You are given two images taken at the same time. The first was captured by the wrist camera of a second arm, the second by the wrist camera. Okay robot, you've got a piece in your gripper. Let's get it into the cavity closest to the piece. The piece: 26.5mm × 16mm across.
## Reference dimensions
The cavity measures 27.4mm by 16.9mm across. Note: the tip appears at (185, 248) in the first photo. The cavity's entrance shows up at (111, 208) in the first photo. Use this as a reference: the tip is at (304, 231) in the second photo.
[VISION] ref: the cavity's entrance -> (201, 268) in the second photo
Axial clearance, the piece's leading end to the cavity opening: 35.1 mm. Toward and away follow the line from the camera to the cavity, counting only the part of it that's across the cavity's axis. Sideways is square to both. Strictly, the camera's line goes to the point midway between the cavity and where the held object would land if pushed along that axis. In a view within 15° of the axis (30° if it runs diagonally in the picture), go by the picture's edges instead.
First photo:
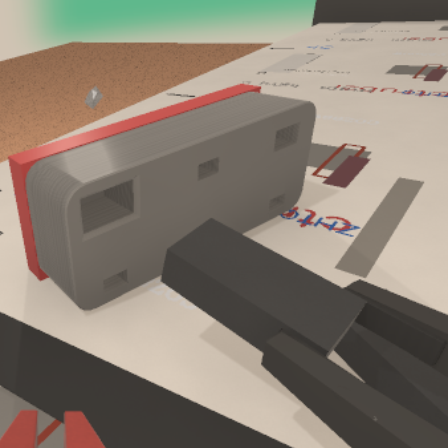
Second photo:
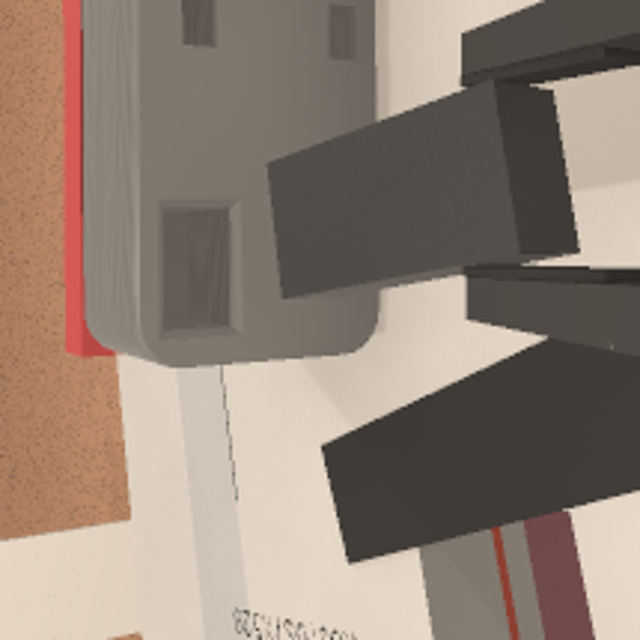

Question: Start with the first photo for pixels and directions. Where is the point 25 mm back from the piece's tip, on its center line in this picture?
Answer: (247, 286)
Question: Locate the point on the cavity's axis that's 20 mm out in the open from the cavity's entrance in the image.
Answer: (142, 226)
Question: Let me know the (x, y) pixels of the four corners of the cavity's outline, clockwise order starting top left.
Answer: (82, 201), (136, 180), (137, 214), (86, 236)
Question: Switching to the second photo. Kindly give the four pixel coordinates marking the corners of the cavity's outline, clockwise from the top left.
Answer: (166, 207), (233, 208), (234, 326), (167, 330)
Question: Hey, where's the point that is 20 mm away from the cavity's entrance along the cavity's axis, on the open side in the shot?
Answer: (242, 270)
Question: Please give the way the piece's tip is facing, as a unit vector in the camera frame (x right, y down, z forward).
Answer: [-0.61, 0.20, 0.76]
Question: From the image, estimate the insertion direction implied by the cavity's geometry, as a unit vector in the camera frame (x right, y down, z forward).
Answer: [-0.47, 0.03, 0.88]
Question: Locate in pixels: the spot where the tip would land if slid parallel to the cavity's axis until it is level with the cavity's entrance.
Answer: (224, 232)
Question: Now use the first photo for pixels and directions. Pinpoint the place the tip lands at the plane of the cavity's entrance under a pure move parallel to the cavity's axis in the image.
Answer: (126, 213)
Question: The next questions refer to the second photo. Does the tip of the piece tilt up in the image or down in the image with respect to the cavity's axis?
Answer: down
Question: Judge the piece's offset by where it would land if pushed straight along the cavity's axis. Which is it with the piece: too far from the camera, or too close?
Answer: Too far from the camera, 5.6 mm.
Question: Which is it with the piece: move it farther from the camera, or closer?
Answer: Move it closer to the camera, 5.6 mm.
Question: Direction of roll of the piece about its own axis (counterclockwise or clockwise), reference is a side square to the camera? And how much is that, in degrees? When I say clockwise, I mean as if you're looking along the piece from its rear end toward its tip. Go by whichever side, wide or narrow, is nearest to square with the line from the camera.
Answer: 12 degrees clockwise
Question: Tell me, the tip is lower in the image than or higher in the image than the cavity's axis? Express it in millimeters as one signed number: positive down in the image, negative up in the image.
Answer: -8.3
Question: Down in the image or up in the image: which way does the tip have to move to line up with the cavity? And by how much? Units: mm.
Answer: 8.3 mm down
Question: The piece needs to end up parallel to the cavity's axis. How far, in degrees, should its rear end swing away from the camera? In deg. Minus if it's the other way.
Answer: -10
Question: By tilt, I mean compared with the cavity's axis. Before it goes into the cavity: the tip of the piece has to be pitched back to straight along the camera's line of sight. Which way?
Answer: Away from the lens
